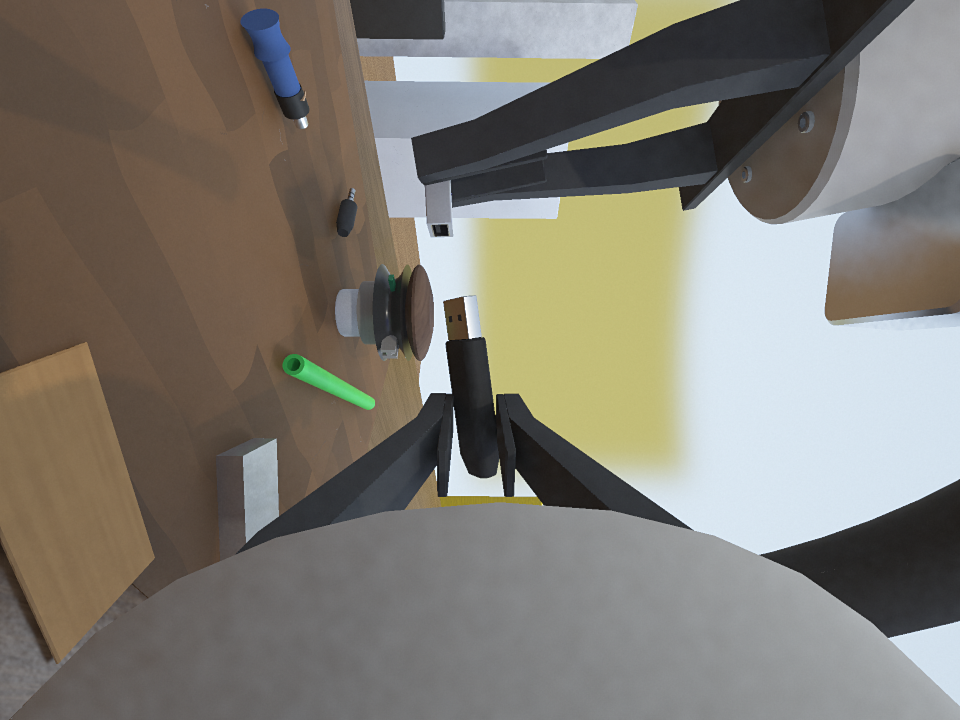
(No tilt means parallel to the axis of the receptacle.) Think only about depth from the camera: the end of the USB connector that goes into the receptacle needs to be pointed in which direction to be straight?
Away from the camera

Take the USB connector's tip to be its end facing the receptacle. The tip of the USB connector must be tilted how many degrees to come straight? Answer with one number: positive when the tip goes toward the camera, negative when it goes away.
-5°

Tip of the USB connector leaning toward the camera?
Yes

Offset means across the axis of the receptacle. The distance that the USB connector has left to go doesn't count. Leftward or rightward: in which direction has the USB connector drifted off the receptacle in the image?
Rightward

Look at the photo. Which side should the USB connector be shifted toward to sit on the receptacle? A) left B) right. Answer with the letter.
A

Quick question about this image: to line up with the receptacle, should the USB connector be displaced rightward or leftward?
It should be displaced leftward.

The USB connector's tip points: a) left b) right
a

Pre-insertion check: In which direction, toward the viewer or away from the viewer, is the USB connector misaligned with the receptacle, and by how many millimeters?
Toward the viewer, 15.5 mm

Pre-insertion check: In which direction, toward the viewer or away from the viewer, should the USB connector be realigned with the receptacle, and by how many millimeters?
Away from the viewer, 15.5 mm

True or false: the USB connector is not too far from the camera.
True
